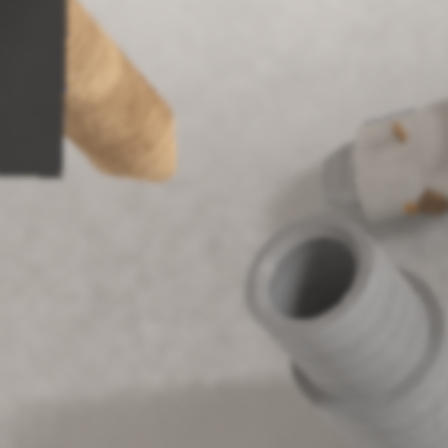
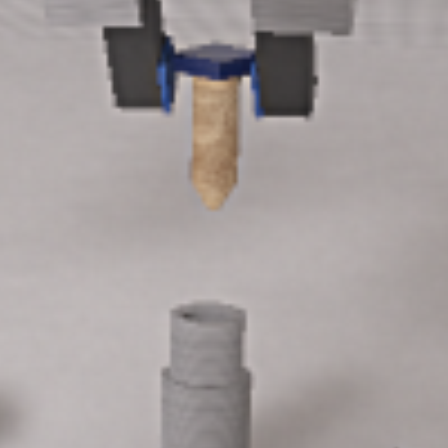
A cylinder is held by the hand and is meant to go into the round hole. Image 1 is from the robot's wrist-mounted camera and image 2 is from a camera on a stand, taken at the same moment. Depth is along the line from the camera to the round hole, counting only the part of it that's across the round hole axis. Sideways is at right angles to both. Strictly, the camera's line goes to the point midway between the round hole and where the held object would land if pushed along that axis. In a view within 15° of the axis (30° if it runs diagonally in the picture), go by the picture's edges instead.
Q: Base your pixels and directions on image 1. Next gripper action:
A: Shift the cylinder 4.7 mm to the right and 2.0 mm nearer to the camera. Then push it straight in.
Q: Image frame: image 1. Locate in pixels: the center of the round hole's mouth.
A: [306, 272]
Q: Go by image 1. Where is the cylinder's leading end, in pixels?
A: [164, 171]
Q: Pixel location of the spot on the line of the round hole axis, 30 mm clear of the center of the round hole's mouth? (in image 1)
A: [177, 125]
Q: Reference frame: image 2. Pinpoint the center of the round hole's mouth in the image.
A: [208, 313]
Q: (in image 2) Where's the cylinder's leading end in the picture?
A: [213, 207]
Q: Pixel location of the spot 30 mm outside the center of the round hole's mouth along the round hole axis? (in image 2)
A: [211, 192]
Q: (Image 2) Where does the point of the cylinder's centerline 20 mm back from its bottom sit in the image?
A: [215, 126]
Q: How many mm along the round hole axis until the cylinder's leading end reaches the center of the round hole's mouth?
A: 24.8 mm
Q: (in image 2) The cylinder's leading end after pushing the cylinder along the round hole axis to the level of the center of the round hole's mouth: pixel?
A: [211, 307]
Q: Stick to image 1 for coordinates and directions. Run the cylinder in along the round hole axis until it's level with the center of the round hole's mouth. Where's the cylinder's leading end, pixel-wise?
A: [270, 287]
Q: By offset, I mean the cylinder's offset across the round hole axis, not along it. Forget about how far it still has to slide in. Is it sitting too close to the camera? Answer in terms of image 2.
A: No
